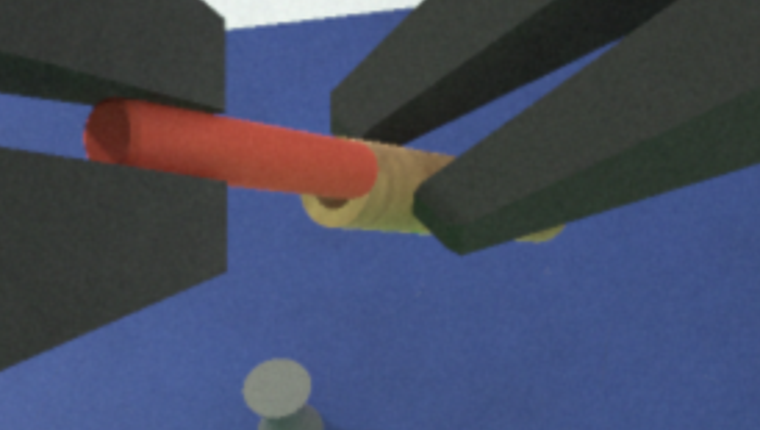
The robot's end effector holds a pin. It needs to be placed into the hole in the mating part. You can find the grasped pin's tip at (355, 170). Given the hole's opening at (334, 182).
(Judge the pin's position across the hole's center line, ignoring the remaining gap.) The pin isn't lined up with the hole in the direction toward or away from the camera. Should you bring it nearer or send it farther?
Farther
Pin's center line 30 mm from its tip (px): (152, 140)
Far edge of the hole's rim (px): (313, 179)
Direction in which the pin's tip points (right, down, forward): [0.59, -0.03, 0.81]
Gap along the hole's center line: 7 mm
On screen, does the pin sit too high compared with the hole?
Yes
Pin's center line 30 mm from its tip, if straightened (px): (115, 138)
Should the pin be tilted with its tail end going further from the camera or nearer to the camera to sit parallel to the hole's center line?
Further
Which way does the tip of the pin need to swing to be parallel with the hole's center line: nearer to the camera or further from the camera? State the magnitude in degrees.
Nearer, 7°
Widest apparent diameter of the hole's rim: 55 px
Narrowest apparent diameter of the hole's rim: 43 px
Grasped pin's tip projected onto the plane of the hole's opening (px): (397, 176)
